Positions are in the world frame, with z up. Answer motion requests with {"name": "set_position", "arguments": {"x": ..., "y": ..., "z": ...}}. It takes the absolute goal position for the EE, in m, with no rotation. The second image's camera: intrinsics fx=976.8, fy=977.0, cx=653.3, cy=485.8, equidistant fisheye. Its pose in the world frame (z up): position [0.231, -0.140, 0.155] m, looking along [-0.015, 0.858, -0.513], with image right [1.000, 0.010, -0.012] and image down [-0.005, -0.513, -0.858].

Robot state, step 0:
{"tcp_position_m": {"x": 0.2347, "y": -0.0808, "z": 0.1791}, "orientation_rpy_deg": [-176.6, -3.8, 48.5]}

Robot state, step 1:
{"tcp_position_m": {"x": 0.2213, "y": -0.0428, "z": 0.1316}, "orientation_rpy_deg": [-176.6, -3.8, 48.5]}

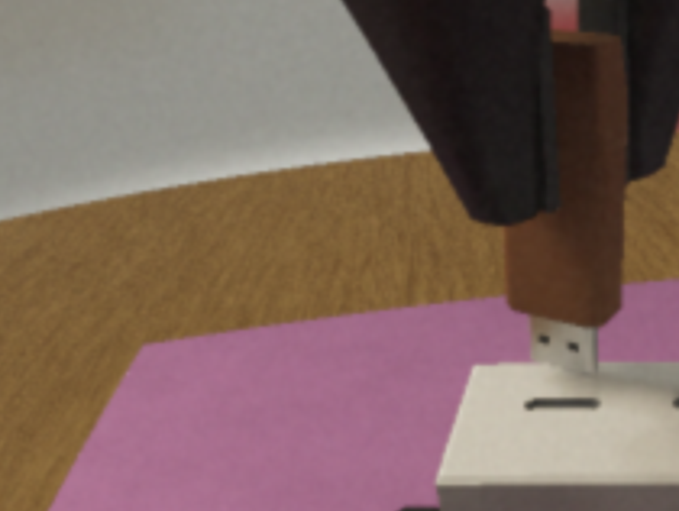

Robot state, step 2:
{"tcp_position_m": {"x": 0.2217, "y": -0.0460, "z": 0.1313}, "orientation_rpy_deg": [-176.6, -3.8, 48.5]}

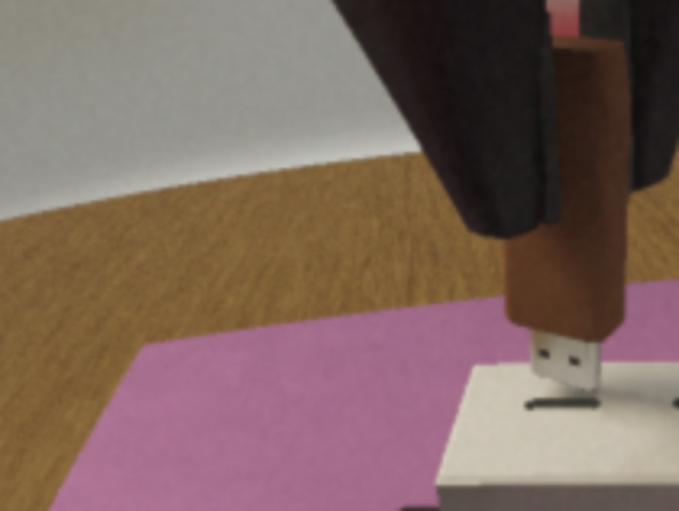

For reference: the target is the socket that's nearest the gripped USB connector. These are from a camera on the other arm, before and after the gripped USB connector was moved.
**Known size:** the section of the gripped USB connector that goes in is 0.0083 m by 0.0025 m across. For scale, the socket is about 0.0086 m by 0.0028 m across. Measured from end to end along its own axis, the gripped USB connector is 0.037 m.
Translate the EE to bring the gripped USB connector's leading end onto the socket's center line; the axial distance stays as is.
{"name": "set_position", "arguments": {"x": 0.2214, "y": -0.0478, "z": 0.1311}}
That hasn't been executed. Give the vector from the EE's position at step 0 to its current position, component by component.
{"x": -0.0130, "y": 0.0348, "z": -0.0478}
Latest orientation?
[-176.6, -3.8, 48.5]
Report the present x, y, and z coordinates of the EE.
{"x": 0.2217, "y": -0.0460, "z": 0.1313}
